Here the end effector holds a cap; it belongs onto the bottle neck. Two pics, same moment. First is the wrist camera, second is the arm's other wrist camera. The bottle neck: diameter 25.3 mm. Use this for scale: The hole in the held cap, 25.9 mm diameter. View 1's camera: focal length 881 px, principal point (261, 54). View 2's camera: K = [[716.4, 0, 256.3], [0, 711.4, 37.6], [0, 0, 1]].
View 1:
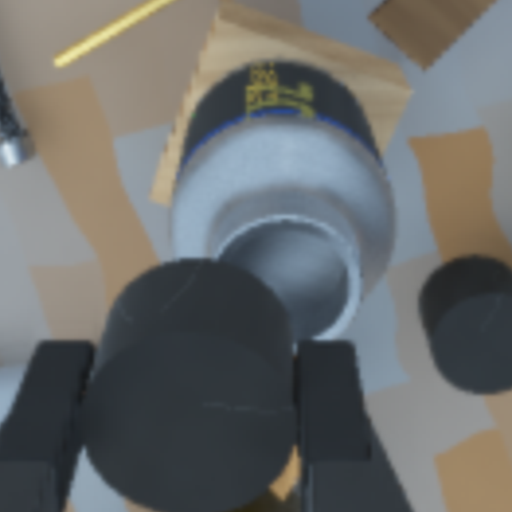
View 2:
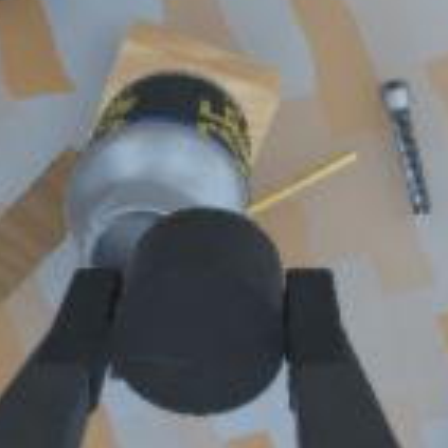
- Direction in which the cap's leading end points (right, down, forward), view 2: [0.00, -0.28, 0.96]
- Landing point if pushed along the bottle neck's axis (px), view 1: (202, 309)
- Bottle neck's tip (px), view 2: (142, 263)
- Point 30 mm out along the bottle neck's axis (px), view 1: (292, 413)
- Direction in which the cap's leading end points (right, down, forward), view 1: [0.00, -0.28, 0.96]
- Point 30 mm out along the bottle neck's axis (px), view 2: (113, 372)
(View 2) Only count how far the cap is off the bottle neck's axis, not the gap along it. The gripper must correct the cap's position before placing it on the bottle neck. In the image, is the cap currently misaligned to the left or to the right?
To the right
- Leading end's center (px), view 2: (206, 273)
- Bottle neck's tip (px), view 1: (285, 288)
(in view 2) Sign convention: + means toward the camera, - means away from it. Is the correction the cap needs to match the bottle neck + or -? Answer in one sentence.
The correction is -.
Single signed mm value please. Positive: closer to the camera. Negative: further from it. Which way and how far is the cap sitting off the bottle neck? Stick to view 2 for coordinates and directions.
6.3
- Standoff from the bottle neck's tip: 8.9 mm
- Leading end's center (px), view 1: (198, 341)
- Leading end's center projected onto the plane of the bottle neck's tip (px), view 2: (209, 247)
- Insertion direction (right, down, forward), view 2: [0.00, -0.28, 0.96]
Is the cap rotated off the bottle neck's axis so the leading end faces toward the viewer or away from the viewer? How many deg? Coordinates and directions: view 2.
0°
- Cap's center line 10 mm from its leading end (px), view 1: (193, 383)
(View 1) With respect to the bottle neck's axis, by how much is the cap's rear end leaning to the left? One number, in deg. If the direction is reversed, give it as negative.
0
